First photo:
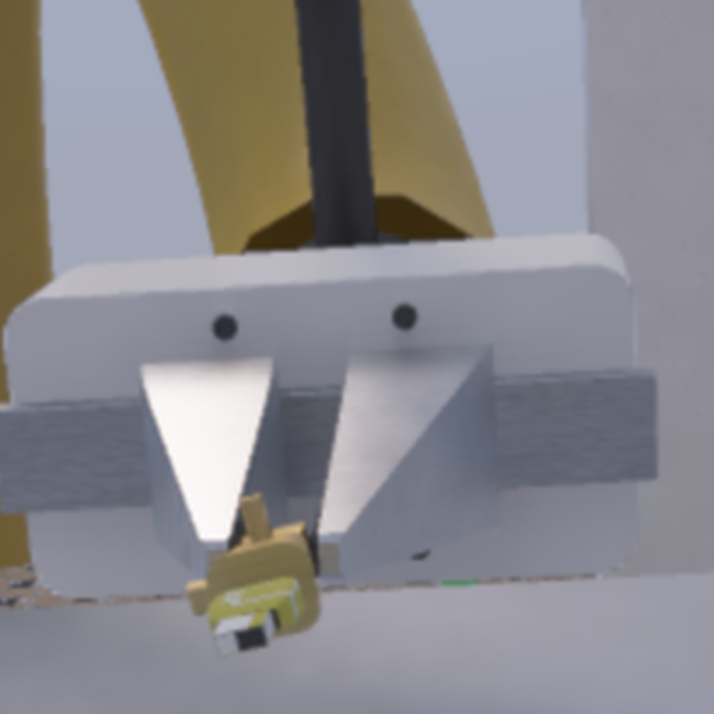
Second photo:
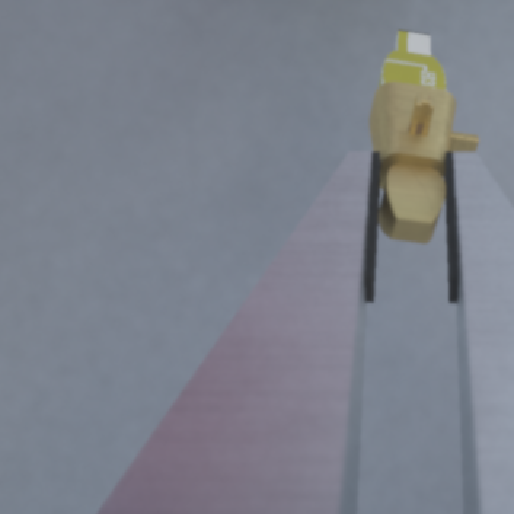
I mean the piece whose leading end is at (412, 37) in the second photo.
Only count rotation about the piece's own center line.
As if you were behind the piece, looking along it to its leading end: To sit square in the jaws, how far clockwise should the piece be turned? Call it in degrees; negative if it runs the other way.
-11
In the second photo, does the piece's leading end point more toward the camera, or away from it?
Away
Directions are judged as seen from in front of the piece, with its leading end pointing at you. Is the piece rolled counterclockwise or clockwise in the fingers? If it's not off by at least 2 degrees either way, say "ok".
Counterclockwise
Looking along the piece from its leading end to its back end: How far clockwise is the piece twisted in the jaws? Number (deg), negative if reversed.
-11
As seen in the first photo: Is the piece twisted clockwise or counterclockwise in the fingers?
Counterclockwise
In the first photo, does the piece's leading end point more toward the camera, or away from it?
Toward
